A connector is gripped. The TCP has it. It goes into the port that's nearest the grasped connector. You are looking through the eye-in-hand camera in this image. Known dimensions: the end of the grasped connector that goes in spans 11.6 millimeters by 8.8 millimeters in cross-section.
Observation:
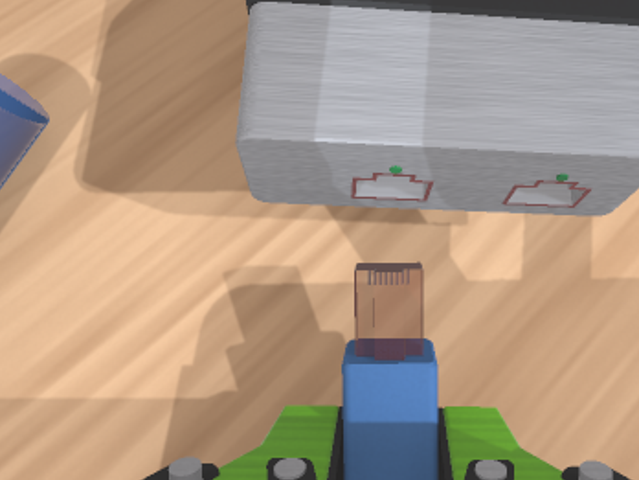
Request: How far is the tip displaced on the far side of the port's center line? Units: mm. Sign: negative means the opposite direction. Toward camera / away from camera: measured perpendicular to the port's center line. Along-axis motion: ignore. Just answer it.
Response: +3
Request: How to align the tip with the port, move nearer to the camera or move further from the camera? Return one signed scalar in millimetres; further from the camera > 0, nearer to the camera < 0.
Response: -3
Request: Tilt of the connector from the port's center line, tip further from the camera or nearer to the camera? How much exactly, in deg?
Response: Nearer, 27.9°
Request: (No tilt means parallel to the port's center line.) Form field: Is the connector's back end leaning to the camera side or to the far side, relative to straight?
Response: The back end leans 27.9° to the far side.
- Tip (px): (388, 266)
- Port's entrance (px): (391, 189)
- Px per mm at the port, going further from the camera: 2.3
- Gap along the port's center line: 13 mm
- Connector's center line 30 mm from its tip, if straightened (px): (386, 451)
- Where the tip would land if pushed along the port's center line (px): (389, 196)
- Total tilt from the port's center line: 27.9°
